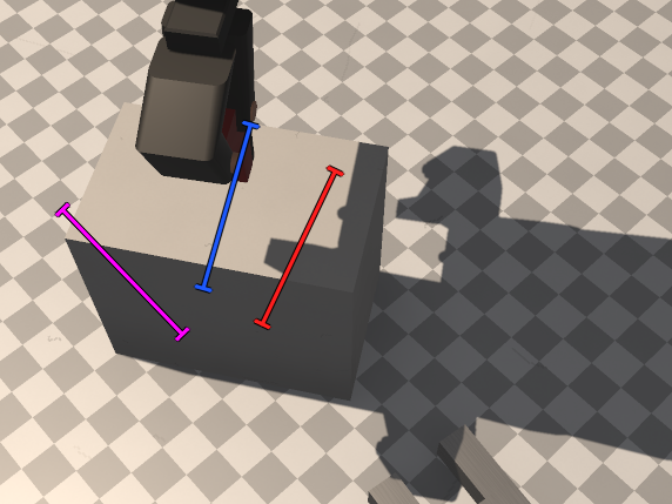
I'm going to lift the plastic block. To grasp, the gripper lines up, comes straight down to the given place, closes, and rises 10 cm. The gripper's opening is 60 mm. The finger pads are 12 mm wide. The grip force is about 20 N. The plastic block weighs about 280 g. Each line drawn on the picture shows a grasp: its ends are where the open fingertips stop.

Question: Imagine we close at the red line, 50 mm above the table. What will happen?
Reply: It's held firmly, and lifts cleanly.
